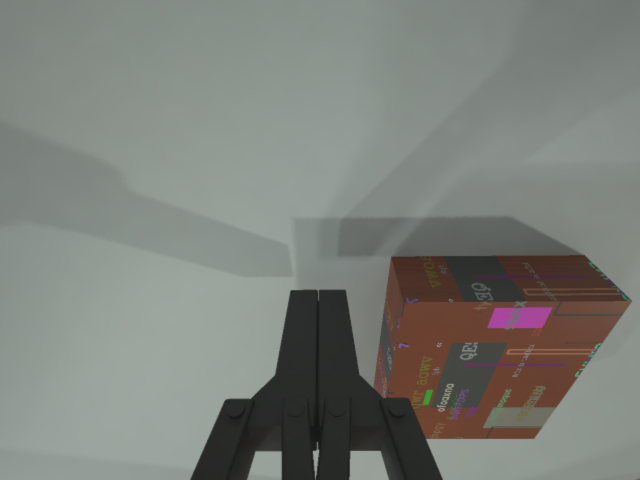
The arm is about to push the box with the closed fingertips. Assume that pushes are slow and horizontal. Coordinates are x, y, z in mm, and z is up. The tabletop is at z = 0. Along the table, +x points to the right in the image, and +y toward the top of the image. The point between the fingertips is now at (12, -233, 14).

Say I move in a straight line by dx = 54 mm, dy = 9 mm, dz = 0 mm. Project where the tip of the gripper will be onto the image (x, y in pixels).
(470, 285)

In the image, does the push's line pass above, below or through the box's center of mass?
Above it

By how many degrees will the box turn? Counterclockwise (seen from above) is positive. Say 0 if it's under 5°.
-28
